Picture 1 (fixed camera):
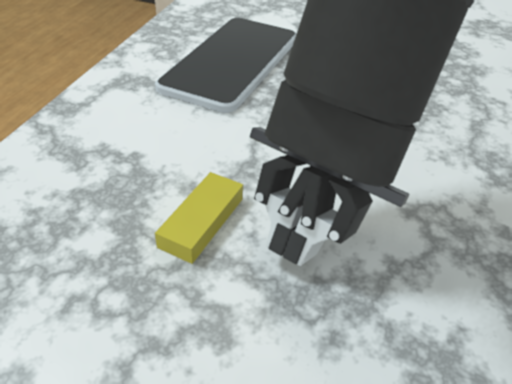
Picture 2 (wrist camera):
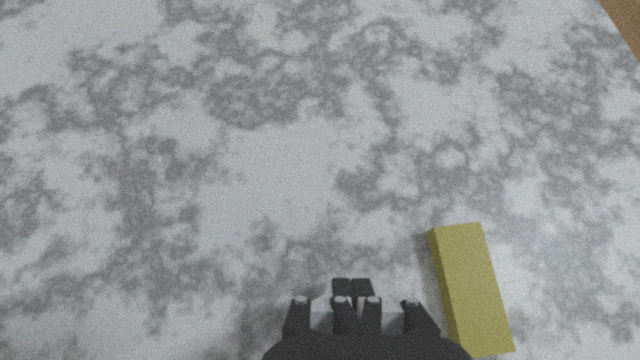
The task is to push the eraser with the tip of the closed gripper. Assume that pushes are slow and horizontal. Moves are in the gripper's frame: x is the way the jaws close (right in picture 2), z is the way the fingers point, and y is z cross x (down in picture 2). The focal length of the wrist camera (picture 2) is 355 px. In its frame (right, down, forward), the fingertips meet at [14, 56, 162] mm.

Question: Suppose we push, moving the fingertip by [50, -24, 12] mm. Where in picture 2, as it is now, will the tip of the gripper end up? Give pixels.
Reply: [453, 245]

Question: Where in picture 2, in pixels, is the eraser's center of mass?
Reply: [467, 286]

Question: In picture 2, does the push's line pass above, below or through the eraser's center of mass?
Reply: Above it

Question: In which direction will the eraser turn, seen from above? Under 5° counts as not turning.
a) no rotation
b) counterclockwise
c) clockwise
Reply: c

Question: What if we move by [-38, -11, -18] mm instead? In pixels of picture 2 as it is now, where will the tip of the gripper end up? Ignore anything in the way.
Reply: [258, 300]
